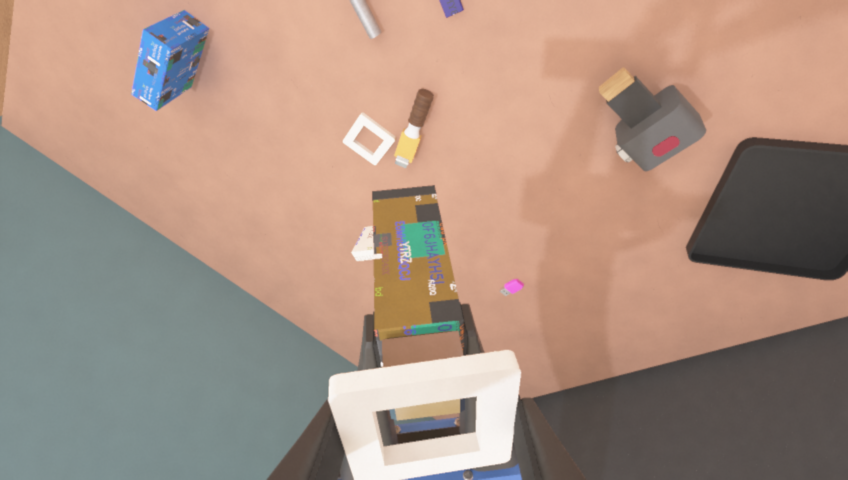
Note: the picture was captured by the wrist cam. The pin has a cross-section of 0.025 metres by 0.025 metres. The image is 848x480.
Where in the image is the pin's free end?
[427, 399]

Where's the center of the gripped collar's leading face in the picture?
[427, 413]

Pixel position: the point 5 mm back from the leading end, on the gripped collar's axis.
[430, 430]

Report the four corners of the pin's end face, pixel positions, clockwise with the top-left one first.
[390, 384], [460, 376], [460, 412], [396, 420]

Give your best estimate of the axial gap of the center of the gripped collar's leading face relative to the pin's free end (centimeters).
1.3 cm

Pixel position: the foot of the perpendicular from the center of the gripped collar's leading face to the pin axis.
[431, 438]

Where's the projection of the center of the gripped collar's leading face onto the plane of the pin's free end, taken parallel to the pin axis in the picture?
[423, 373]

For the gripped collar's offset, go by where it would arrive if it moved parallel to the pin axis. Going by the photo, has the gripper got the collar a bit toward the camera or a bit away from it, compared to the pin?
A bit toward the camera, 14 mm.

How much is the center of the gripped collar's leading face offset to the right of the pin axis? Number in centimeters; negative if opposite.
0.0

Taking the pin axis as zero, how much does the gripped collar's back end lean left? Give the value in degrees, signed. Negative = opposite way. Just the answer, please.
-2

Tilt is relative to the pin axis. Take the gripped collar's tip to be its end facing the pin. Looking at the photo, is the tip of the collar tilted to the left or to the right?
To the left.

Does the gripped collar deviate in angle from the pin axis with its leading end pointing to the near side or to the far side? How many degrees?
Far side, 2°

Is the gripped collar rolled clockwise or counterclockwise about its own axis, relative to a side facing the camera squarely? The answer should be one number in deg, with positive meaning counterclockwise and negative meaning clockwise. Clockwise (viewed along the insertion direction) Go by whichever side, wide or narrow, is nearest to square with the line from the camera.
-2

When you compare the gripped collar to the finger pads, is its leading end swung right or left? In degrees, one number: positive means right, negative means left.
-9

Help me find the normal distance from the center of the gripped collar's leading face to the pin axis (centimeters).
1.4 cm
